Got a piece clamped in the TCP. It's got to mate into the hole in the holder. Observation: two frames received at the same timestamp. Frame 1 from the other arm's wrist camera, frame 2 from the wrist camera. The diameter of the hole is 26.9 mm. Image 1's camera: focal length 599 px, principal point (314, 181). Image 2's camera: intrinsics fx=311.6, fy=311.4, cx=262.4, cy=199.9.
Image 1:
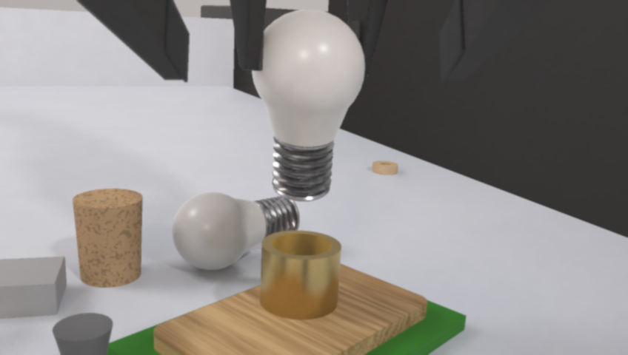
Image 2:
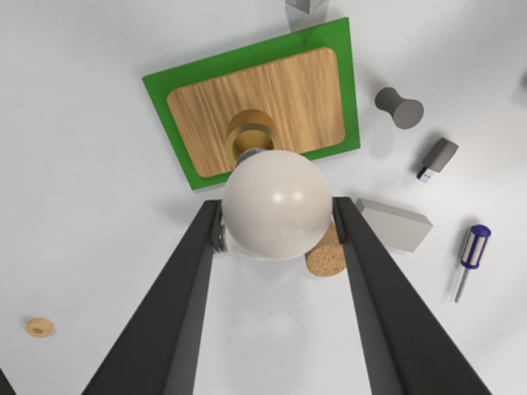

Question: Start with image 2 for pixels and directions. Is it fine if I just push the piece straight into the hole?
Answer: Not yet. Tilt the piece's rear end 7° left and 11° away from the camera, pivoting on its leading end. Shift the piece 2 mm left. Then push it straight in.
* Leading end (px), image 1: (301, 187)
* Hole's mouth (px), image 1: (301, 244)
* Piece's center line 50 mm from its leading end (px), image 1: (307, 77)
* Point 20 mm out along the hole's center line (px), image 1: (303, 201)
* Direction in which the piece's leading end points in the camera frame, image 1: [-0.06, 0.88, 0.48]
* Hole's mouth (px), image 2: (253, 150)
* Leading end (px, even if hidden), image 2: (257, 169)
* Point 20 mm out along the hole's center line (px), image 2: (253, 164)
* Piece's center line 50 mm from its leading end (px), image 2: (274, 201)
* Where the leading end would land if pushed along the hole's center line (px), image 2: (255, 150)
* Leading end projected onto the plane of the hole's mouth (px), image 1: (298, 244)

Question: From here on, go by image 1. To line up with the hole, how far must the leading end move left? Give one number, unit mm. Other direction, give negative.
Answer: -1

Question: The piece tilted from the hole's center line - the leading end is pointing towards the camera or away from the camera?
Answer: Away

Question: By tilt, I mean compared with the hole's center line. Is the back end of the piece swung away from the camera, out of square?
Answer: No
